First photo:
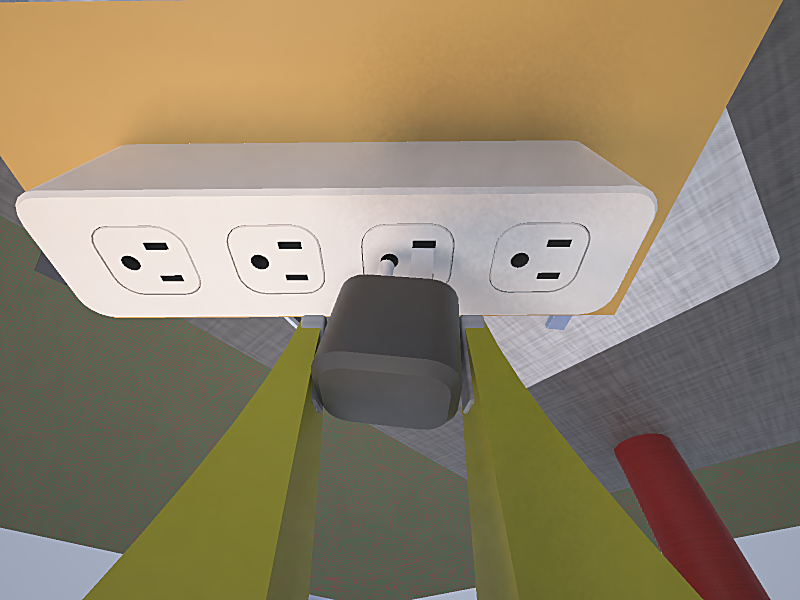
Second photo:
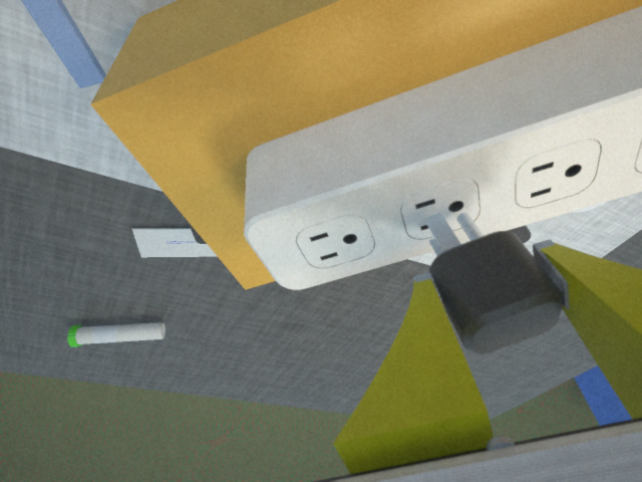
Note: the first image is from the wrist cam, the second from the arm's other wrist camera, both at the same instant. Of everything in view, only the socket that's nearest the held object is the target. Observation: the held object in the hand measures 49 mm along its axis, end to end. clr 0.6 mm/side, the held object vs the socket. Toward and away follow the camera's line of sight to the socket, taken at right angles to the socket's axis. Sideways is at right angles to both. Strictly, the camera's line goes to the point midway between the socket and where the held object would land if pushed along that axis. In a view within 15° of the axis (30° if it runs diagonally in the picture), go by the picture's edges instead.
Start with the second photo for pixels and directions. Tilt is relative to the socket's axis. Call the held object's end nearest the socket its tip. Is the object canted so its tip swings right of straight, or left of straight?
Left

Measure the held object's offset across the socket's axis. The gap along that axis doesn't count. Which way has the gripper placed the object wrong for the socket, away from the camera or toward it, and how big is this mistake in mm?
Away from the camera, 1.5 mm.
